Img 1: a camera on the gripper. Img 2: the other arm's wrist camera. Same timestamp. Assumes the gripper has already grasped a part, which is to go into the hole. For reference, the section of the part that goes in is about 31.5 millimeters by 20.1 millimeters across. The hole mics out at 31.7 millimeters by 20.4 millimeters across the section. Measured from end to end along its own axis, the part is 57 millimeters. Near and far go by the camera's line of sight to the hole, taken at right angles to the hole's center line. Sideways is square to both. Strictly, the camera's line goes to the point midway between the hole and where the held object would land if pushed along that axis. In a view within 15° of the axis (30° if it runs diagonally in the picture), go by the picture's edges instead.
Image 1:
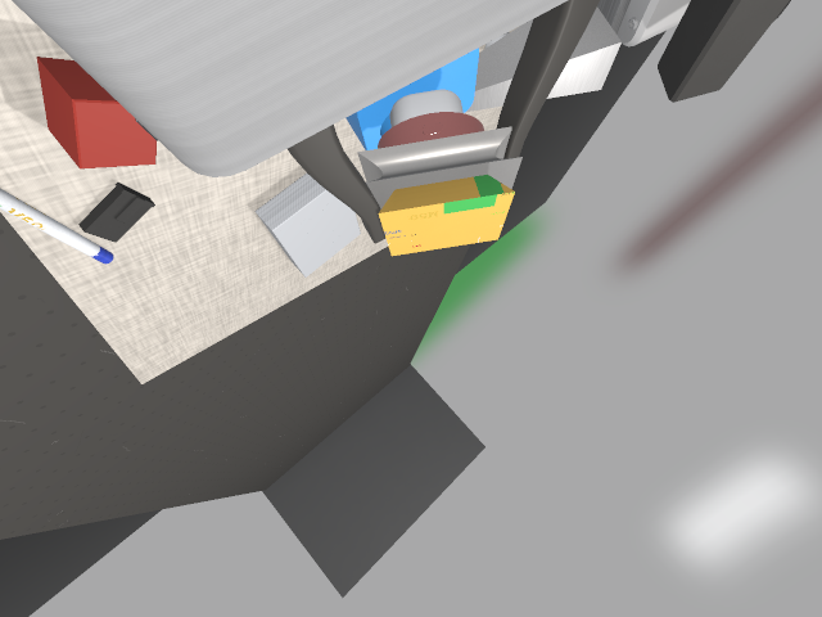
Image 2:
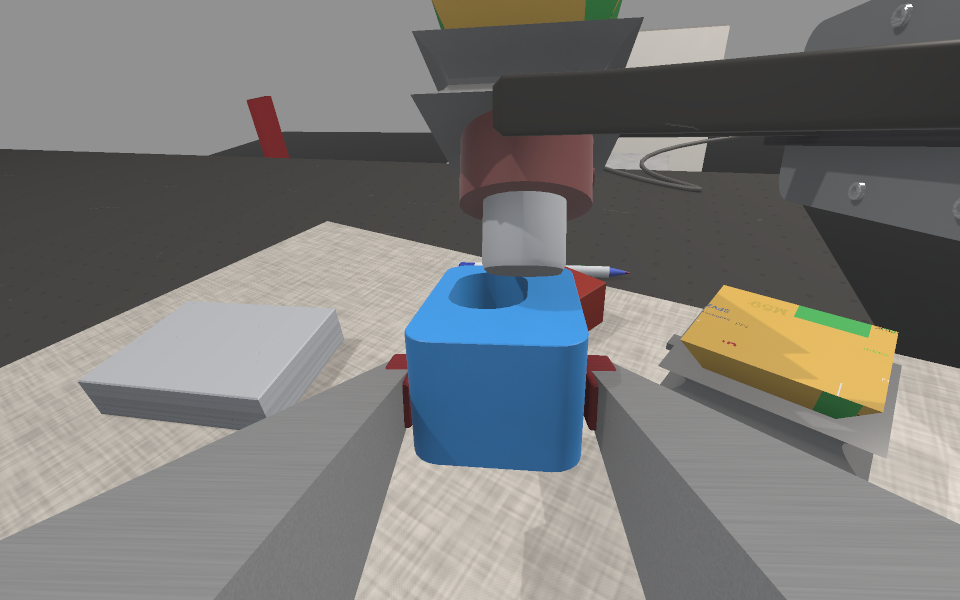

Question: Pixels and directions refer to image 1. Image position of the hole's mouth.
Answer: (410, 118)
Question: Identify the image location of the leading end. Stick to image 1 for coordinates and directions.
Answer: (425, 109)
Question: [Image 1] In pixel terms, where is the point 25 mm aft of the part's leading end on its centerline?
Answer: (433, 159)
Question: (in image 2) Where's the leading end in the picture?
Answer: (523, 271)
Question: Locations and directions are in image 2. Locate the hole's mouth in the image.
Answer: (489, 288)
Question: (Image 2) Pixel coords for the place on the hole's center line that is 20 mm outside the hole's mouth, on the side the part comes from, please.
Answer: (488, 214)
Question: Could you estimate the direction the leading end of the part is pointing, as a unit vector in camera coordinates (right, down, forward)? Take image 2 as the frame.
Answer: [-0.02, 1.00, -0.03]
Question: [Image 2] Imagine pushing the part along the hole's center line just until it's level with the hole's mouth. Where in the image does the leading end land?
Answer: (523, 294)
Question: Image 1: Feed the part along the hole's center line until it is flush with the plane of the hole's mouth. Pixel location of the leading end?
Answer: (418, 99)
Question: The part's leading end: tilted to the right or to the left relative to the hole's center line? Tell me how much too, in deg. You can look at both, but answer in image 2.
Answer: left, 1°
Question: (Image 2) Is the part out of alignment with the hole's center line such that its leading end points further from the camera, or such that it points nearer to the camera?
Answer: nearer
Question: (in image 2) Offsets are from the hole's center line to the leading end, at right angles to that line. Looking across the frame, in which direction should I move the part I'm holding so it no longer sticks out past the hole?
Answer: To the left.
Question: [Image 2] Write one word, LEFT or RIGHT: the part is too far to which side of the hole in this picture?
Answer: RIGHT
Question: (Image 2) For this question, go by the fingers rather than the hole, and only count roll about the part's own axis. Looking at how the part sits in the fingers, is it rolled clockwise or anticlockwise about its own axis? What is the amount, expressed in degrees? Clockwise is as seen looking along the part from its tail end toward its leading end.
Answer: 0°
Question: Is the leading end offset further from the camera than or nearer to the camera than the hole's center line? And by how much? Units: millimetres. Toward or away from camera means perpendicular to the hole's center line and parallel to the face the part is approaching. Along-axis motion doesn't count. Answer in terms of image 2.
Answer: nearer, 5 mm
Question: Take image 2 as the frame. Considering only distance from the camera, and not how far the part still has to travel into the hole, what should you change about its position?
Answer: Move it farther from the camera
